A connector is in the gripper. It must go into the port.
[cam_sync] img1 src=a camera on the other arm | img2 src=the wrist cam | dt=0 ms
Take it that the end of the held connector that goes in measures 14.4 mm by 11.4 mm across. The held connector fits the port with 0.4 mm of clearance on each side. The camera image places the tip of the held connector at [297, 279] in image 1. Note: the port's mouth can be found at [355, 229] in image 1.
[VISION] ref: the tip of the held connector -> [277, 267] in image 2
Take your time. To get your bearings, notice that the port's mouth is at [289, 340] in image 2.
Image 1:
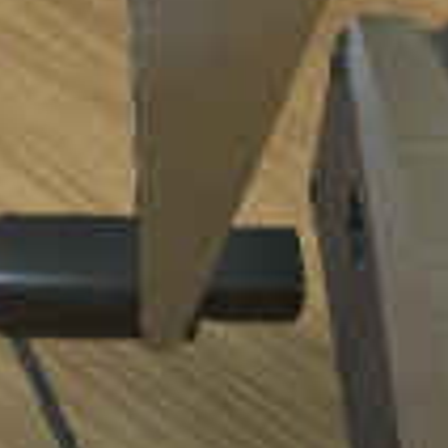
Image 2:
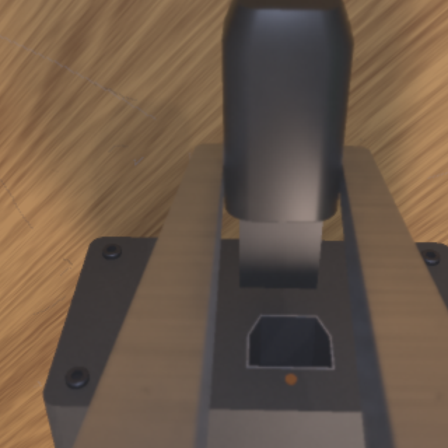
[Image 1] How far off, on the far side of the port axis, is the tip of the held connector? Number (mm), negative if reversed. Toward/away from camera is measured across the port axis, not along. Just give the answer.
6.2

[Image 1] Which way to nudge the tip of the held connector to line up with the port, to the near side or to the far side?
near side

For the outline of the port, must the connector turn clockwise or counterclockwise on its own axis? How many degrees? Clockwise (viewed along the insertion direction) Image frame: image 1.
0°

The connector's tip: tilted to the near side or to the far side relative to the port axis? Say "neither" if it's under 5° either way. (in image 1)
neither

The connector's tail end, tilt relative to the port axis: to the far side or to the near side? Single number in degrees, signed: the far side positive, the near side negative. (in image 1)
-1

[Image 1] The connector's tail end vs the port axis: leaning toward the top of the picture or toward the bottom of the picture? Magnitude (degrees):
1° up

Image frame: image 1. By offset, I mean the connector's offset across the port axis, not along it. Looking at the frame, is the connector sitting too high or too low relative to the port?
Too low

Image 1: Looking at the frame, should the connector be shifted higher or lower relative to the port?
Higher
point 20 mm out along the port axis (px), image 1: [238, 231]
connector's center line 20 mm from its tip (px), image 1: [182, 278]
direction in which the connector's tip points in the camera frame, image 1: [1.00, 0.03, 0.05]
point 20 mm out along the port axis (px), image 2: [293, 260]
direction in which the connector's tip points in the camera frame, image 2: [-0.01, 0.82, 0.57]
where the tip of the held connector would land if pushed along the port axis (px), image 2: [276, 301]
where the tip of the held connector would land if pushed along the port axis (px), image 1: [349, 278]
